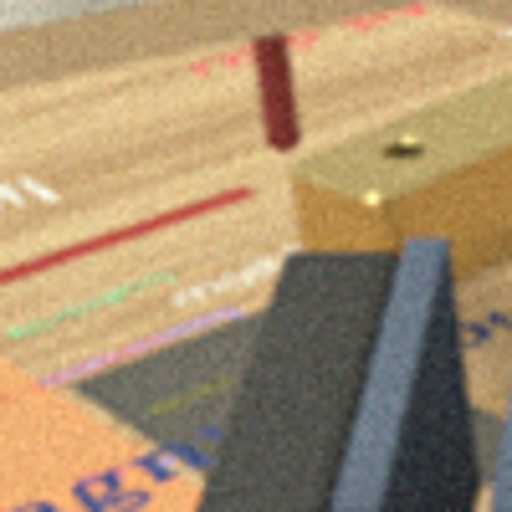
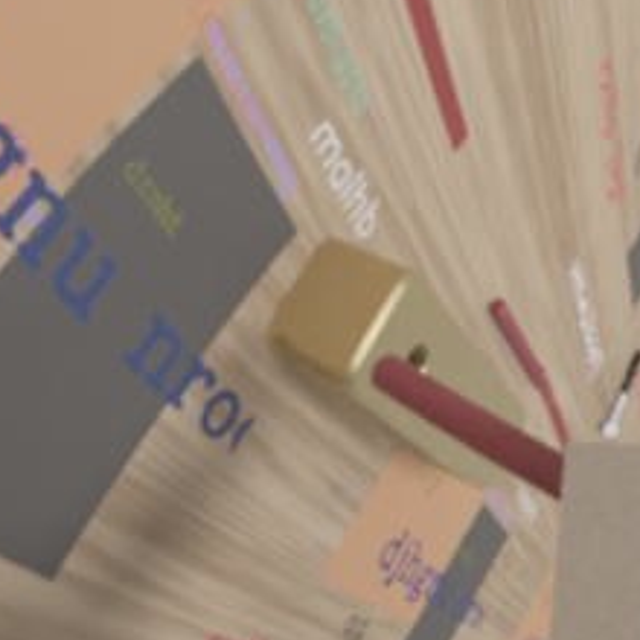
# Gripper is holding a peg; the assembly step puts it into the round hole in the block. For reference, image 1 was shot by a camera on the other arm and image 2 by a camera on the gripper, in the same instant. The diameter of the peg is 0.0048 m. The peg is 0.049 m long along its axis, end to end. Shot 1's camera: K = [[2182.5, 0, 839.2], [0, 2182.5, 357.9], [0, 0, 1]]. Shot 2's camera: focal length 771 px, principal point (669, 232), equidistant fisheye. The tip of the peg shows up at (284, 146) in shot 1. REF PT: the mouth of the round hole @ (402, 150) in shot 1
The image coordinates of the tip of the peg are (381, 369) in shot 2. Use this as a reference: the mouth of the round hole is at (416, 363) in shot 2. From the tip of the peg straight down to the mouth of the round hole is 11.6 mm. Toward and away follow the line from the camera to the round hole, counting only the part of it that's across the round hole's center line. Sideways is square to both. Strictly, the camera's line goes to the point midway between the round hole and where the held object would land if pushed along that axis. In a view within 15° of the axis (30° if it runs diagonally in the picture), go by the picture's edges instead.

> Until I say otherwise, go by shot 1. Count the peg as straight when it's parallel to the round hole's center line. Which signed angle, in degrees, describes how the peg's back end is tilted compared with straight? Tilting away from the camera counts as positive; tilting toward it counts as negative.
-6.5°
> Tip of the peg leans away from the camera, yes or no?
Yes
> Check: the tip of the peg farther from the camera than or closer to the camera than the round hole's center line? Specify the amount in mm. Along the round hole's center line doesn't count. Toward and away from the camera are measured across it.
closer, 23 mm
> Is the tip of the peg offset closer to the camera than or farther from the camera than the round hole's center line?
closer
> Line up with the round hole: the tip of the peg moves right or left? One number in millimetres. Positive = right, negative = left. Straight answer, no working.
16
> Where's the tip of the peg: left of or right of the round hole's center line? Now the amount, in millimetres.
left, 16 mm
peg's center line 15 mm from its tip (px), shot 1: (270, 46)
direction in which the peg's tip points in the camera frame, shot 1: [-0.02, 0.82, 0.57]
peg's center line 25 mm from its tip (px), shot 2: (545, 468)
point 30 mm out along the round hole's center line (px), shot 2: (580, 437)
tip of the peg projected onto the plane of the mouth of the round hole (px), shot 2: (314, 334)
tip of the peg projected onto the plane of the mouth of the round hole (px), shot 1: (296, 225)
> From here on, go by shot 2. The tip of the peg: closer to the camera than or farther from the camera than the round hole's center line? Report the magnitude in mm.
closer, 28 mm
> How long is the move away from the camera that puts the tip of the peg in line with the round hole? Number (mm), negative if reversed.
28
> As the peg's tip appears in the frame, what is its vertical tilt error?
Tip tilted up
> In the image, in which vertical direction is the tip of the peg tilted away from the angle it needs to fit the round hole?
Up
